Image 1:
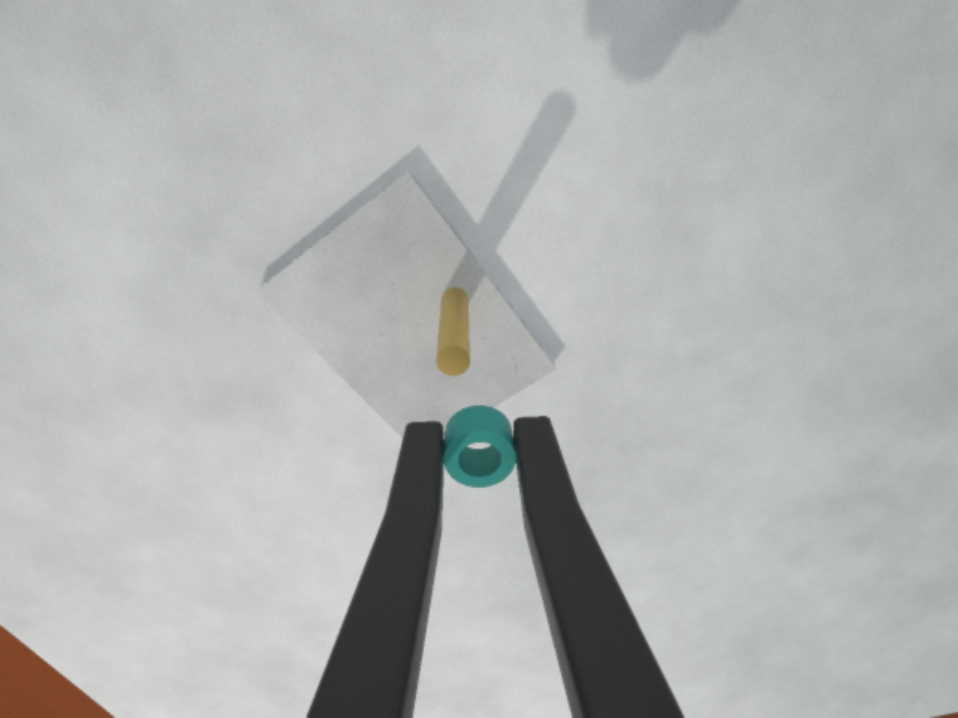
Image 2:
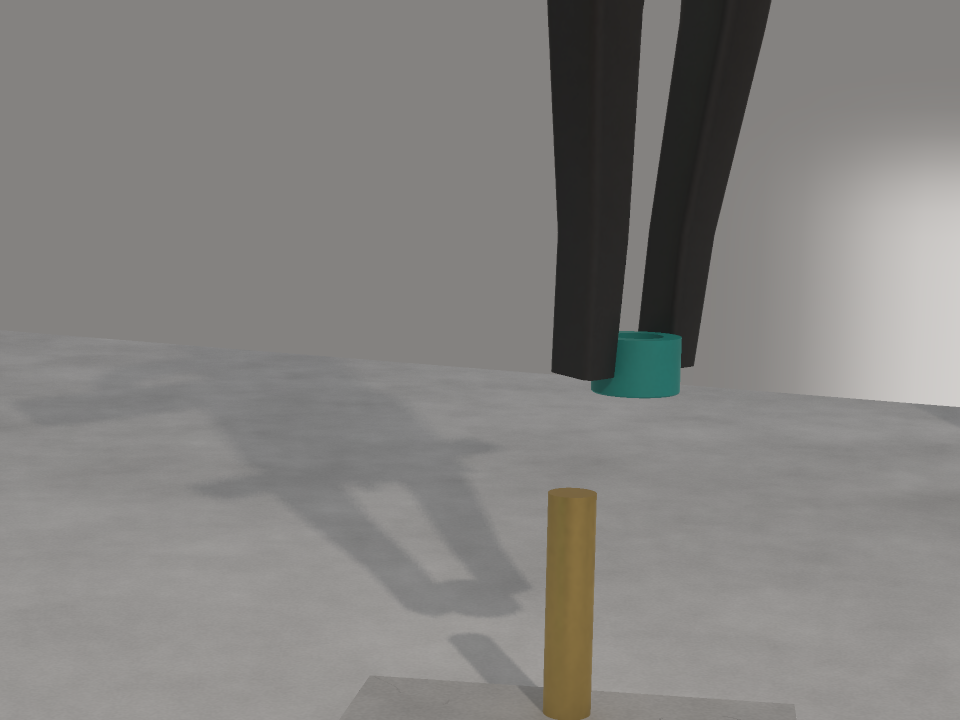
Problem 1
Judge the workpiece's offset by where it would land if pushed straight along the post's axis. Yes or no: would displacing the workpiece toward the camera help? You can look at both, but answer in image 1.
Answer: Yes
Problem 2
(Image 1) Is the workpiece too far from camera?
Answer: Yes
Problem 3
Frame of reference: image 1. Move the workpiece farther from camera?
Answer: No
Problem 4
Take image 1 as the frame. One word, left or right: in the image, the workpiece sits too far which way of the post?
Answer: right
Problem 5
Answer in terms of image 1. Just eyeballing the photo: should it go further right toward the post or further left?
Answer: It should go further left.
